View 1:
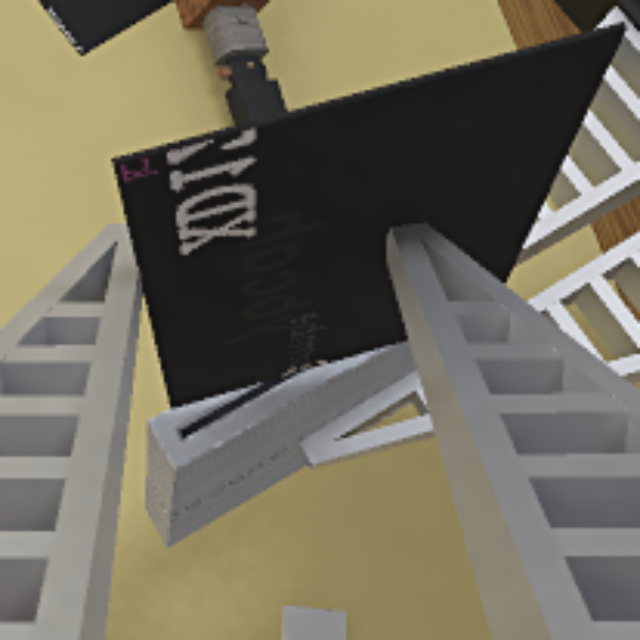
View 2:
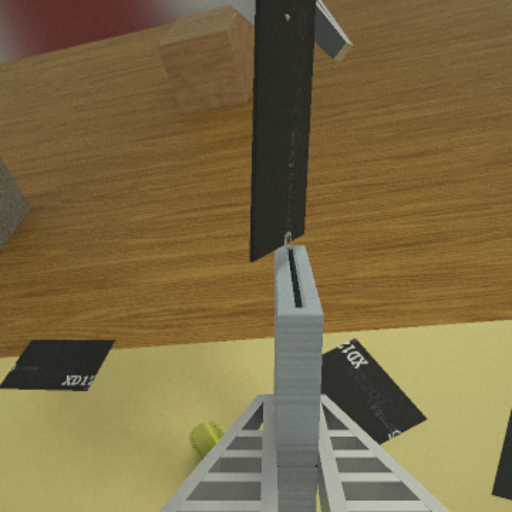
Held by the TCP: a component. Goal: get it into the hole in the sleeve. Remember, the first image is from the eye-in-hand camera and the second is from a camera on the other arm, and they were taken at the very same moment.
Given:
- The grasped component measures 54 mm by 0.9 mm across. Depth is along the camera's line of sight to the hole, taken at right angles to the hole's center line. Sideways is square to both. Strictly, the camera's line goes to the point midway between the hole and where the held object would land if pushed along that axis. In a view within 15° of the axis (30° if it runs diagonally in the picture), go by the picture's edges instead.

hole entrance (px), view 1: (324, 352)
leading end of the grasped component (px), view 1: (331, 360)
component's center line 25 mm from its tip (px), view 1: (340, 305)
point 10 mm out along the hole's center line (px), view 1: (332, 332)
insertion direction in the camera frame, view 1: [-0.05, 0.51, 0.86]
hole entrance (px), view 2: (294, 271)
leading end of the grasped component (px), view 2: (281, 245)
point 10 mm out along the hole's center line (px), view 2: (294, 231)
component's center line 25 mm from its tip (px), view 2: (286, 138)
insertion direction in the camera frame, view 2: [0.00, 0.93, 0.37]
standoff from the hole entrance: 0.62 cm
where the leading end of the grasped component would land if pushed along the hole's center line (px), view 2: (281, 270)
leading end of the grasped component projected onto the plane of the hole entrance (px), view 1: (326, 372)
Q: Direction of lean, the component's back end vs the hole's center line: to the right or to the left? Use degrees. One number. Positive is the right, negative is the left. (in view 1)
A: -4
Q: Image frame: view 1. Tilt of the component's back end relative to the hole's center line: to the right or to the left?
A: left
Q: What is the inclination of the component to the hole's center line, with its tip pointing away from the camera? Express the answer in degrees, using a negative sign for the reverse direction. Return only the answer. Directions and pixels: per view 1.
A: +3
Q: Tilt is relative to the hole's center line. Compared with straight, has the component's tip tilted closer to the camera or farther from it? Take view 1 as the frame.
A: Farther from the camera.
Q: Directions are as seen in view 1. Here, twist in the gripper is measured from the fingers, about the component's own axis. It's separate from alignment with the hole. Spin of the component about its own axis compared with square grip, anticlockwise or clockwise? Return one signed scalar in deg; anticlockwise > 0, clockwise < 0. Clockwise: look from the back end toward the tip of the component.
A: +16
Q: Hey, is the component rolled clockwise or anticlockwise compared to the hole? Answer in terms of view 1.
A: clockwise
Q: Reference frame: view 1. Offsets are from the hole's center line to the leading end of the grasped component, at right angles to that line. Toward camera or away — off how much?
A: 2.9 mm toward the camera.
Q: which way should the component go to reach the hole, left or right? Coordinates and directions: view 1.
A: left
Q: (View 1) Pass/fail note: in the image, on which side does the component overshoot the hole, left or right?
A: Right
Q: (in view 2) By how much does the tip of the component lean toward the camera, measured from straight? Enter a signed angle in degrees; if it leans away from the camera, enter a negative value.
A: 5°
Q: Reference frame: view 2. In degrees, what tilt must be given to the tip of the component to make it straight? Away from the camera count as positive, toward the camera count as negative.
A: +5°
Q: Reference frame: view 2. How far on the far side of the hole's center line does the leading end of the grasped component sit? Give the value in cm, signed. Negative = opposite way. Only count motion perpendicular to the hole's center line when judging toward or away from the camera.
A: +0.13
